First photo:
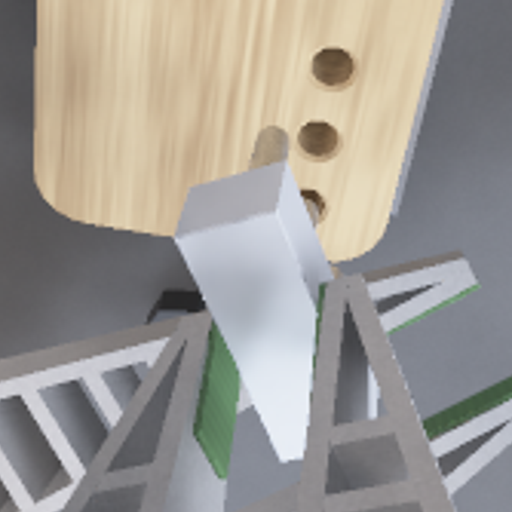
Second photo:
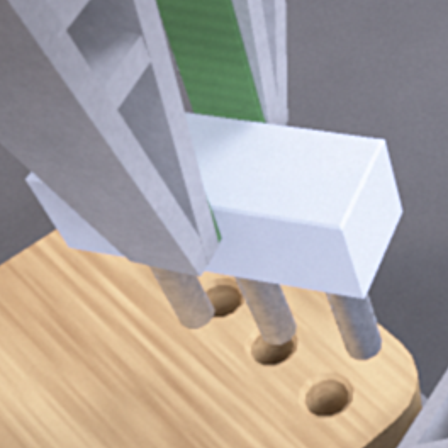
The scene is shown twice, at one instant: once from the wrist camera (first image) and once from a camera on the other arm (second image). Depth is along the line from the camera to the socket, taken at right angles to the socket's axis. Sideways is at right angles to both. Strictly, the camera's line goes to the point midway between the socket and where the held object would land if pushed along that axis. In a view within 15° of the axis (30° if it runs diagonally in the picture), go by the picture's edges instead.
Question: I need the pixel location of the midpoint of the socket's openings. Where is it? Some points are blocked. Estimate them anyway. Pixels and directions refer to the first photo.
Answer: (317, 141)

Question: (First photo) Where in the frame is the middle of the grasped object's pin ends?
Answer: (302, 212)

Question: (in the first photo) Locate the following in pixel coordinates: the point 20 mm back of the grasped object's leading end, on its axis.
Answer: (288, 291)

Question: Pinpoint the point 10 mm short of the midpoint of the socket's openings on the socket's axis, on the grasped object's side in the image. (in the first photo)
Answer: (313, 179)

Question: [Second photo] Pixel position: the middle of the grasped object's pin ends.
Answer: (278, 329)

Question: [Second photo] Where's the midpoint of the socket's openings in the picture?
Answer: (271, 345)

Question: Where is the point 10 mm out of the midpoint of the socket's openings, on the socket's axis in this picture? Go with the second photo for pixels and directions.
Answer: (256, 303)

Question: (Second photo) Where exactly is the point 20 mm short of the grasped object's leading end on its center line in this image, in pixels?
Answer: (235, 229)

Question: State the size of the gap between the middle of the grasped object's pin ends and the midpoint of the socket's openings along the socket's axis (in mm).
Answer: 10

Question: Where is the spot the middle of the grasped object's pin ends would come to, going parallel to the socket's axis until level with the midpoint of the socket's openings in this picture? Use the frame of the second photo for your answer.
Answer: (292, 372)

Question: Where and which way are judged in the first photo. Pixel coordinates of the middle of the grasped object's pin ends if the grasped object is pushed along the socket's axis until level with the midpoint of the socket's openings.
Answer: (306, 172)

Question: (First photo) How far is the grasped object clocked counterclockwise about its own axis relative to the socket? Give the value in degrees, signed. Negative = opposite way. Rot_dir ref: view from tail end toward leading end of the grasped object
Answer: 29

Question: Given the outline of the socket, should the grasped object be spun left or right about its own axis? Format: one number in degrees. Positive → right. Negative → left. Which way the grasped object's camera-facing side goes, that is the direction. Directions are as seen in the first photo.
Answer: 29

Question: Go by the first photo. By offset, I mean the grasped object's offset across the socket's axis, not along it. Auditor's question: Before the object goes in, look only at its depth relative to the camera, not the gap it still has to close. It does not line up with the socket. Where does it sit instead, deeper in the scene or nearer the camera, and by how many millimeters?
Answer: Deeper in the scene, 6 mm

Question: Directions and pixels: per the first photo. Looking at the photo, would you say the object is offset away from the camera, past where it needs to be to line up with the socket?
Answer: Yes

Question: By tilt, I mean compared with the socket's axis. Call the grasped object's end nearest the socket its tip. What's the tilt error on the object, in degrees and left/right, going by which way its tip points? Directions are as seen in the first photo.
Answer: 2° right

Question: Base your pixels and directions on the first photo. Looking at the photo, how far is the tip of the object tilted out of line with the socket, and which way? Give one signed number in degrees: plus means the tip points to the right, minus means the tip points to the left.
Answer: 2°

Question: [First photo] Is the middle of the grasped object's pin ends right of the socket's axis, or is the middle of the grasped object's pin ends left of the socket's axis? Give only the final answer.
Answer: Left

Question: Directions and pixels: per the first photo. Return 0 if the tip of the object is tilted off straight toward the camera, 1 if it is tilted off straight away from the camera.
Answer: 1

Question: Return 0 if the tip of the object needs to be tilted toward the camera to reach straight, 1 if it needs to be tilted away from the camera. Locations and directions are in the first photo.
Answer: 0
